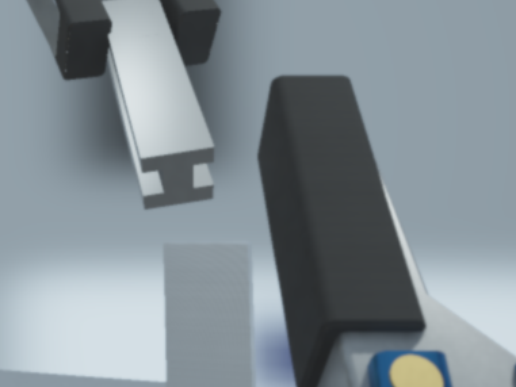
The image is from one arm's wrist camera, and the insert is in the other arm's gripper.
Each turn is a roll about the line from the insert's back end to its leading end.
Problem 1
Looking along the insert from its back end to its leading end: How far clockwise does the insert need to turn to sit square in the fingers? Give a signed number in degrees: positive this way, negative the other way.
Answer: -9
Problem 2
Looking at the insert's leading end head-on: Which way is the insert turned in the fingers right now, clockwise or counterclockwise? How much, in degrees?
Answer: 9° counterclockwise
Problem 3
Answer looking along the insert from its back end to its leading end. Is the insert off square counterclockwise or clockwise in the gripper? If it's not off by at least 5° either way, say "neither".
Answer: Clockwise
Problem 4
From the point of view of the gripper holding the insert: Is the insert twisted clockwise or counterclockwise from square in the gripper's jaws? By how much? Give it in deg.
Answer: 9° clockwise
